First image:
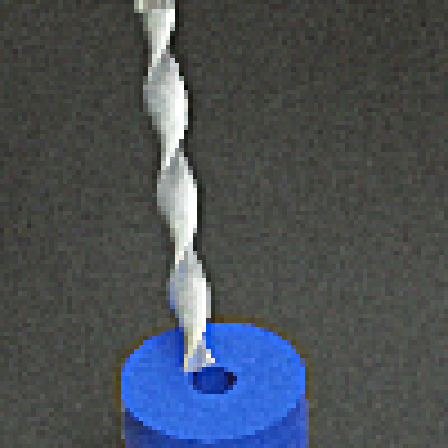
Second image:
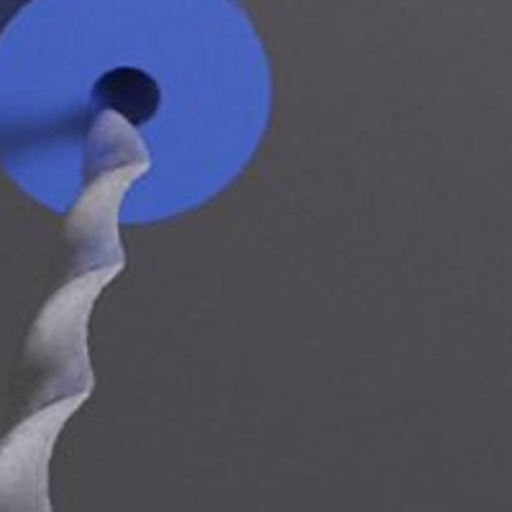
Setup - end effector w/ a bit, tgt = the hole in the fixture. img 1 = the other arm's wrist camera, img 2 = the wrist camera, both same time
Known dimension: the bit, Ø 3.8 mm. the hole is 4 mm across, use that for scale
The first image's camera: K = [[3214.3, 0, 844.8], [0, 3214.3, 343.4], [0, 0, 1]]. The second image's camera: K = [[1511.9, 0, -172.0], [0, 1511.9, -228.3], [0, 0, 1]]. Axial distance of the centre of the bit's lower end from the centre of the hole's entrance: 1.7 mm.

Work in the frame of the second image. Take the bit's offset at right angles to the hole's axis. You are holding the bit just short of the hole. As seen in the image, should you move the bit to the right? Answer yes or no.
Yes
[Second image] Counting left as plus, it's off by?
0.7 mm
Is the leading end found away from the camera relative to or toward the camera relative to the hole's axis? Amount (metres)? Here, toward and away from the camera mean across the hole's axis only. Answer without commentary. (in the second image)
away, 0.0013 m
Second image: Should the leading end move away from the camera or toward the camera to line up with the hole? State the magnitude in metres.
toward, 0.0013 m
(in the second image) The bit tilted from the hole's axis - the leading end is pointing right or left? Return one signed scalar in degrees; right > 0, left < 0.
17
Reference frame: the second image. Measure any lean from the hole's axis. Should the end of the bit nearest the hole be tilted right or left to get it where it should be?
left
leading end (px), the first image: (196, 365)
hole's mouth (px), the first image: (213, 379)
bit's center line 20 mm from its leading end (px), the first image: (172, 163)
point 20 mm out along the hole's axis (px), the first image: (203, 210)
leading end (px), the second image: (122, 135)
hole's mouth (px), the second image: (124, 98)
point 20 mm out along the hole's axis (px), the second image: (190, 314)
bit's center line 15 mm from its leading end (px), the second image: (76, 291)
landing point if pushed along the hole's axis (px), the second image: (118, 119)
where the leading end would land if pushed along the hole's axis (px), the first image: (197, 379)
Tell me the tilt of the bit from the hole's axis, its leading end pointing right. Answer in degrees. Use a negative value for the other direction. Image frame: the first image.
3
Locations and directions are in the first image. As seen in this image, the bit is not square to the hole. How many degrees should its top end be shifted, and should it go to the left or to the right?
3 degrees, to the right
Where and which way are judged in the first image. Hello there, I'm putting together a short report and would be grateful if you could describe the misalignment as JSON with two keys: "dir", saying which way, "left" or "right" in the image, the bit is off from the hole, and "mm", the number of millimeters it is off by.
{"dir": "left", "mm": 1.4}
